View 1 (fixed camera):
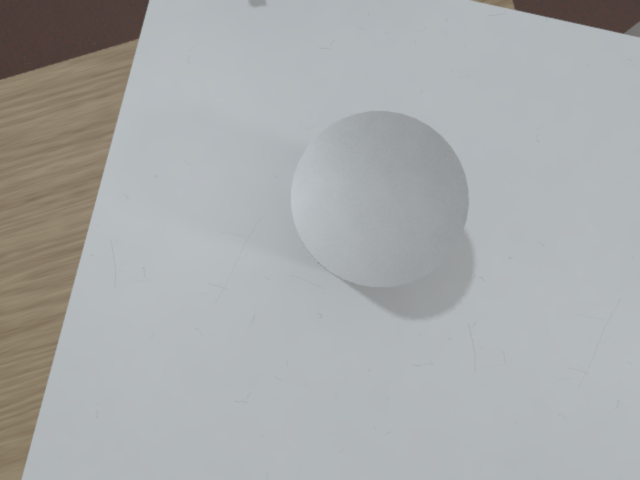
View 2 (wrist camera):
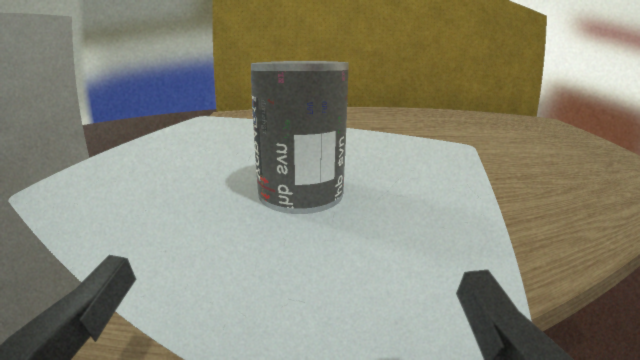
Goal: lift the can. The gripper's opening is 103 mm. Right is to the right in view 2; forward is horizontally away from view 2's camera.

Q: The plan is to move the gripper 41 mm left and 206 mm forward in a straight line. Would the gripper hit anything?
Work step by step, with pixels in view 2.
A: Path of the gripper's tip: (286, 286) to (265, 120)
Height above the table: 56 mm to 56 mm
After 151 mm, a finger hits the can at (337, 132).
Answer: Yes.
